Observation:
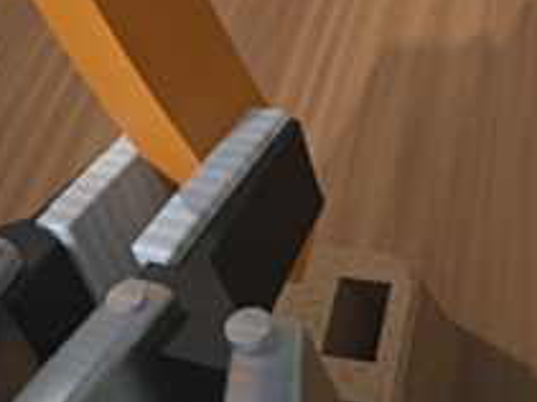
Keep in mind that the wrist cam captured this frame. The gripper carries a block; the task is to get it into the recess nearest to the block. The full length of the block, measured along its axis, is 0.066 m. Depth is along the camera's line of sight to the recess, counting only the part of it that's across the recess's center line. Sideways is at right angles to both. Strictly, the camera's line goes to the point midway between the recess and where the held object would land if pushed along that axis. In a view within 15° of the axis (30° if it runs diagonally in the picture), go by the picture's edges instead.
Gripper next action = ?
It's lined up and straight, so push it straight in.
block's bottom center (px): (286, 237)
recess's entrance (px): (356, 318)
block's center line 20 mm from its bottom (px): (231, 165)
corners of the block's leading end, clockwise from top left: (274, 192), (327, 198), (301, 285), (245, 276)
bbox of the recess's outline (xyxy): [320, 276, 392, 363]
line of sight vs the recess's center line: 32 degrees
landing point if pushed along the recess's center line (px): (356, 318)
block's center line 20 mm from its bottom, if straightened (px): (232, 165)
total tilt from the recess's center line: 0 degrees
